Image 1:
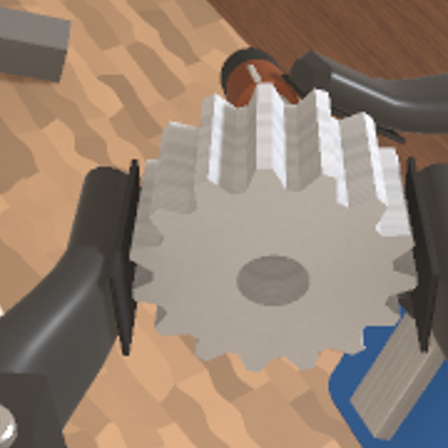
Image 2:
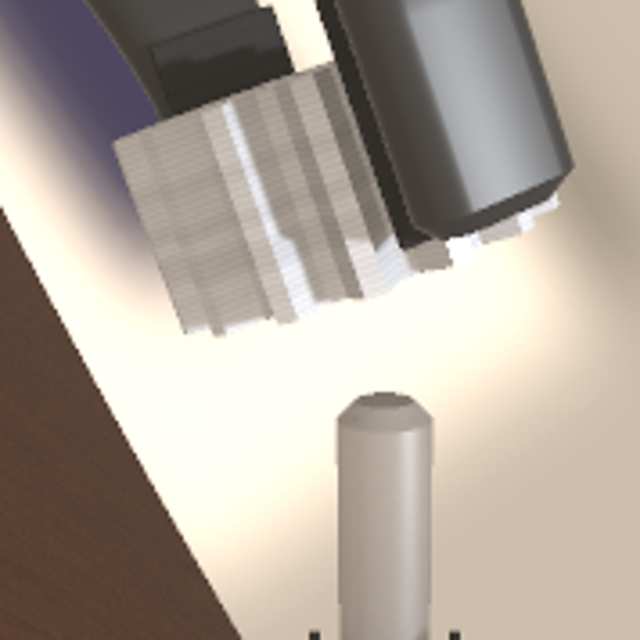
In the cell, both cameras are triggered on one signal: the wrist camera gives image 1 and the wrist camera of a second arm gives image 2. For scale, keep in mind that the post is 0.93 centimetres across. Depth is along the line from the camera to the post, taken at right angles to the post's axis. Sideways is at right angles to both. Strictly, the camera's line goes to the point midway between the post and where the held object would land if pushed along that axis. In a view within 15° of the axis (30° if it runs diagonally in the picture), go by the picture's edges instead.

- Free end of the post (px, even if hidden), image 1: [298, 169]
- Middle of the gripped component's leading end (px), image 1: [272, 191]
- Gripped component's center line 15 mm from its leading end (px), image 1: [273, 259]
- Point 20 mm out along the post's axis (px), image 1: [324, 217]
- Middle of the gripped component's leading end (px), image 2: [368, 259]
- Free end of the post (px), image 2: [384, 400]
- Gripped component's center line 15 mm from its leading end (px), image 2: [318, 116]
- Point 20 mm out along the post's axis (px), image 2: [384, 193]
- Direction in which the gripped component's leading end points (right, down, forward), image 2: [0.32, 0.91, 0.26]
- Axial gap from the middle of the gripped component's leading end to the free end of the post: 12.6 mm
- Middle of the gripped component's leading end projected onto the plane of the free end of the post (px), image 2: [368, 382]
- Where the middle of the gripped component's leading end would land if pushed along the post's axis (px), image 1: [260, 162]
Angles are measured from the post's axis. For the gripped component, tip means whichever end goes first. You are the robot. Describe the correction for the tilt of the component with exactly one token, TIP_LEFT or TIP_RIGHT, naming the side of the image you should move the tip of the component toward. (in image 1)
TIP_LEFT
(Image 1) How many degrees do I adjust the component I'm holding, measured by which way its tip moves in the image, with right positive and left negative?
-15°
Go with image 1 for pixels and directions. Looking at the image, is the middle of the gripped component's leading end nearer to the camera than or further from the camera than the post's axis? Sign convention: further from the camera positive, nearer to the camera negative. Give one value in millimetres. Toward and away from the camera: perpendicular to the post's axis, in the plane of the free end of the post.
-4.1
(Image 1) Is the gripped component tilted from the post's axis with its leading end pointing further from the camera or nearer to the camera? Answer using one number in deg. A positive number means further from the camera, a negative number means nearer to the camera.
-12
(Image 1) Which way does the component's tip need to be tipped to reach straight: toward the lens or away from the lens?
Away from the lens, by 12°.
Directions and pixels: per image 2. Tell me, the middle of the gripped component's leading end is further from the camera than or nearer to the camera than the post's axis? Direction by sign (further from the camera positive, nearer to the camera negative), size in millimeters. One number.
6.4
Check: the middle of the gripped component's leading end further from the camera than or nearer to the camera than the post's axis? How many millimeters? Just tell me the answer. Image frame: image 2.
Further, 6.4 mm
